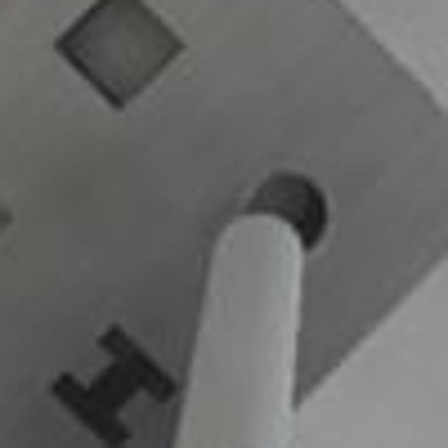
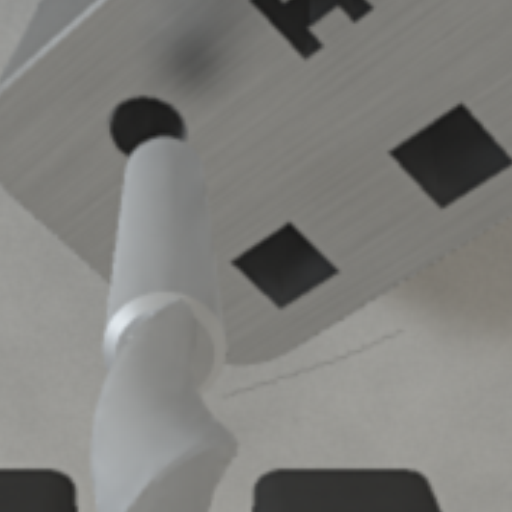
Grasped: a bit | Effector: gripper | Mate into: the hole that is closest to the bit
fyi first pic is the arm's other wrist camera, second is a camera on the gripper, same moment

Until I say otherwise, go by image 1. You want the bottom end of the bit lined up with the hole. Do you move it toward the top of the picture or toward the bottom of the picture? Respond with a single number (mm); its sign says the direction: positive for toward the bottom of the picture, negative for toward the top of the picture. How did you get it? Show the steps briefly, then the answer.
Leading end at (259, 251), hole at (287, 216)
Gap along the axis ≈ 11.7 mm
Pushed straight in, it lands at (252, 237)
Its miss has a component of 20.5 px toward the bottom of the picture
Scale that way ≈ 9.93 px/mm
Offset = 20.5 / 9.93 = 2.1 mm
Final answer: -2.1
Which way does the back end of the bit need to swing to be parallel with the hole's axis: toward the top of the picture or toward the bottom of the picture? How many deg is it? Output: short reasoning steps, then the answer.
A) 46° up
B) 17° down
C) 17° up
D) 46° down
Leading end at (259, 251)
30 mm back along its center line: (237, 406)
If it were straight, that would be at (282, 297)
The difference has a component of 112.0 px toward the bottom of the picture
At about 12.97 px/mm, that's 112.0 / 12.97 = 8.6 mm
Its back end leans asin(8.6 / 30) = 17° that way, so its leading end points toward the top of the picture
Final answer: C
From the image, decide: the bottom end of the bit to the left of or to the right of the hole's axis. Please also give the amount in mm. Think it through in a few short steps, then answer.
Leading end at (259, 251), hole at (287, 216)
Gap along the axis ≈ 11.7 mm
Pushed straight in, it lands at (252, 237)
Its miss has a component of 34.8 px left
Scale that way ≈ 9.93 px/mm
Offset = 34.8 / 9.93 = 3.5 mm
Final answer: 3.5 mm left
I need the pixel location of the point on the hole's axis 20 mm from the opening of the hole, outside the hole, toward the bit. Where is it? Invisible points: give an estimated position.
(304, 238)
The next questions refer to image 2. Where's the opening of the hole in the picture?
(146, 132)
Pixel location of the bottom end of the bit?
(164, 174)
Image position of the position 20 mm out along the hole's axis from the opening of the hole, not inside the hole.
(119, 233)
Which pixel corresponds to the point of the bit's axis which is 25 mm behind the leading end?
(164, 254)
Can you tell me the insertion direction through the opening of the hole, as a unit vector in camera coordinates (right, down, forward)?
[0.12, -0.53, 0.84]
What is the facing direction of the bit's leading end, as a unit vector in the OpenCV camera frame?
[0.00, -0.27, 0.96]
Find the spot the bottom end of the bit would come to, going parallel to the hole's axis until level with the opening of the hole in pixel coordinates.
(177, 119)
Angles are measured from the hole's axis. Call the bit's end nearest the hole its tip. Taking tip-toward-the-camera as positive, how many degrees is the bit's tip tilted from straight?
-18 degrees
